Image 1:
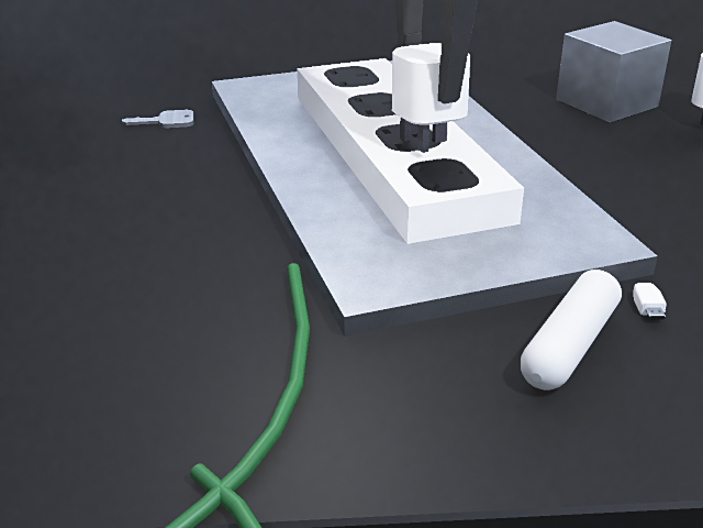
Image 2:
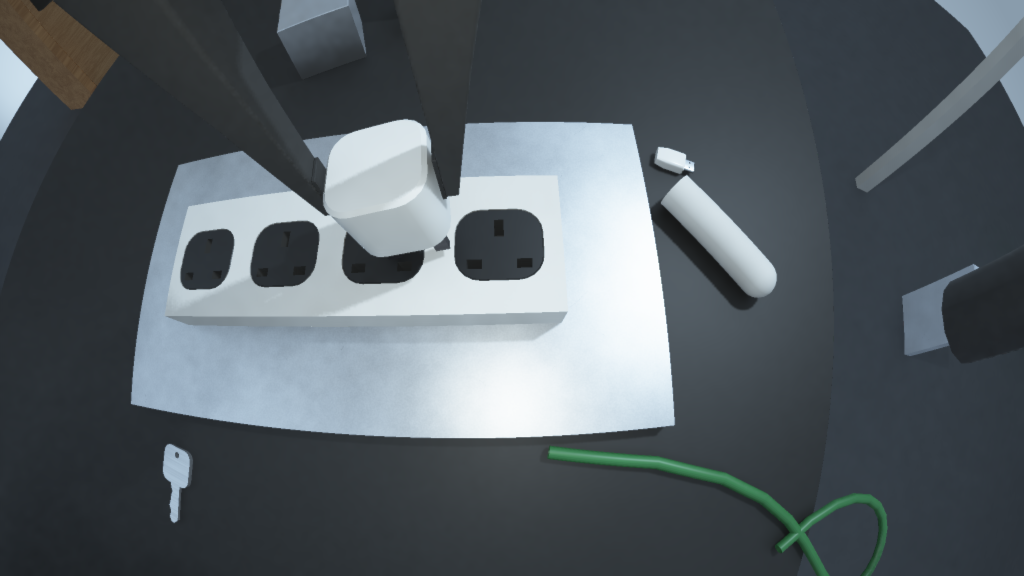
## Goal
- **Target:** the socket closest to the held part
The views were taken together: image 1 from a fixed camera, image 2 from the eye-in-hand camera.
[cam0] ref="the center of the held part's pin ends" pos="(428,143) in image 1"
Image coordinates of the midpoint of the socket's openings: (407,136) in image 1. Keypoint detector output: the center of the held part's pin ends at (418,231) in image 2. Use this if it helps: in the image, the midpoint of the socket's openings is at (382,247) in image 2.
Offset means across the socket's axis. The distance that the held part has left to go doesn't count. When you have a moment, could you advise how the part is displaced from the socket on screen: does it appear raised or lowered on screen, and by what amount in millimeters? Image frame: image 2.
Raised, 7 mm

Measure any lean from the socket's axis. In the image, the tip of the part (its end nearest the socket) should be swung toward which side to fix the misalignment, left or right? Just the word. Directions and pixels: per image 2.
left

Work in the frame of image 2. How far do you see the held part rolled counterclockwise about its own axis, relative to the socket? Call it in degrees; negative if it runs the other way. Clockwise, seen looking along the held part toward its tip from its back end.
6

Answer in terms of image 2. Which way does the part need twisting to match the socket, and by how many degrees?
Clockwise, 6°
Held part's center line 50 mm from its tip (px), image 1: (430,58)
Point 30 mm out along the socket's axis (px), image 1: (409,89)
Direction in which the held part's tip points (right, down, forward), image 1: [0.01, 0.90, 0.44]
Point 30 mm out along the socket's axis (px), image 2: (361,218)
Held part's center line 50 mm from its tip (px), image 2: (375,169)
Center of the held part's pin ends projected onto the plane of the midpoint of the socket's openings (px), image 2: (419,233)
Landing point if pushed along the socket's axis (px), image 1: (428,146)

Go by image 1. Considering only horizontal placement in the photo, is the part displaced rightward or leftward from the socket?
It's displaced rightward.

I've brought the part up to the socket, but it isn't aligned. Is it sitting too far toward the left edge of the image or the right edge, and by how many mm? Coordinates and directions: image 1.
The right edge, 12 mm
